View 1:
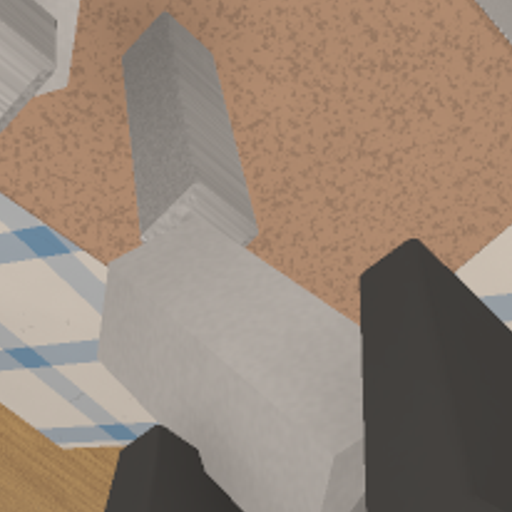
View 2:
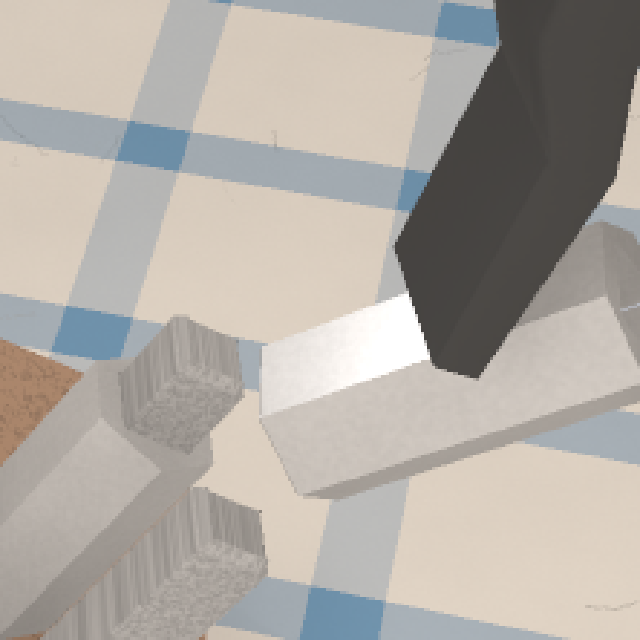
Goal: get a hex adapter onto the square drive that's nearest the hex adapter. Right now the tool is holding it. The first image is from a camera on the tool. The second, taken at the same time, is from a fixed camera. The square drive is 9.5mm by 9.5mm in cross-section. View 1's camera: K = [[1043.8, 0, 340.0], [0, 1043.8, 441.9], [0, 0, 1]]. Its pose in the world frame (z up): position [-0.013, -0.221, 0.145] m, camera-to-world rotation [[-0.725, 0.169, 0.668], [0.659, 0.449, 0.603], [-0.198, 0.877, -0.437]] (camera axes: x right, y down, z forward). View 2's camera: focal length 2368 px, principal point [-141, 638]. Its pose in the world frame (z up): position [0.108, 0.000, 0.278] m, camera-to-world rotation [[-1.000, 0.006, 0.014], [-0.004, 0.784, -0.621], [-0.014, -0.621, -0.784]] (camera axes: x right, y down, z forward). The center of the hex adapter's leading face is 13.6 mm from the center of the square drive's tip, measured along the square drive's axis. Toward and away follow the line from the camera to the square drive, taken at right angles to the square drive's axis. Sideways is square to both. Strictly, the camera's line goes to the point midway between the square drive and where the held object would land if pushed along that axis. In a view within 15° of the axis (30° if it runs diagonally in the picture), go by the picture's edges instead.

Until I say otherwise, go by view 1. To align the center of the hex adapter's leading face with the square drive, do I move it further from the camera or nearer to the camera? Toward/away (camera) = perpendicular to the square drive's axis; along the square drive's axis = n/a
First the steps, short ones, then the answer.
View 1: leading end at [180, 309], square drive at [201, 241]
View 2: leading end at [298, 425], square drive at [236, 524]
Let g be the gap along the axis, d the offset away from view 1's camera, and s the offset to the right in view 1
s ≈ -3.2 mm
In view 1 it looks 6.1 mm out along the axis: 0.53 g + 0.85 d + 0.02 s = 6.1
In view 2 it looks 12.0 mm out along the axis: 0.82 g - 0.57 d - 0.03 s = 12.0
Solving: g = 13.6 mm, d = -1.3 mm
Answer: Further
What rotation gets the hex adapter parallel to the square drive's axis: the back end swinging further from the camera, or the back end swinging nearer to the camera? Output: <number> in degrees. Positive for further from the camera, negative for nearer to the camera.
8
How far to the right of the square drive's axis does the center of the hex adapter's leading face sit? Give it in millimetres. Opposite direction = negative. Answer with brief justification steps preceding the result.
Leading end at [180, 309], square drive at [201, 241]
Gap along the axis ≈ 13.6 mm
Pushed straight on, it lands at [169, 235]
Its miss has a component of 30.1 px to the left
Scale that way ≈ 9.33 px/mm
Offset = 30.1 / 9.33 = 3.2 mm
Answer: -3.2
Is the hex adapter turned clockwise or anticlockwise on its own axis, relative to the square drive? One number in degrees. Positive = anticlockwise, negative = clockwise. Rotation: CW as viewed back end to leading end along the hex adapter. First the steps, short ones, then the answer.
Across its leading end, its midline runs from [132, 377] to [229, 240]
Matched to the square drive, that would run from [133, 378] to [228, 239]
So it's rolled about 1° clockwise
Answer: -1
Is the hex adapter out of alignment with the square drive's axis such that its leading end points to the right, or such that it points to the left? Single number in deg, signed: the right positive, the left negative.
-23
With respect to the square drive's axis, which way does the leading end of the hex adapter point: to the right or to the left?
Left
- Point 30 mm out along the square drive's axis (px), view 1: [234, 424]
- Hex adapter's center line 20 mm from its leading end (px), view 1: [285, 397]
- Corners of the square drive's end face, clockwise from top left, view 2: [204, 486], [262, 509], [269, 563], [211, 540]
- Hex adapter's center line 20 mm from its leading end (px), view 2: [471, 364]
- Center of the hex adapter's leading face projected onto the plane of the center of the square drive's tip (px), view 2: [222, 498]
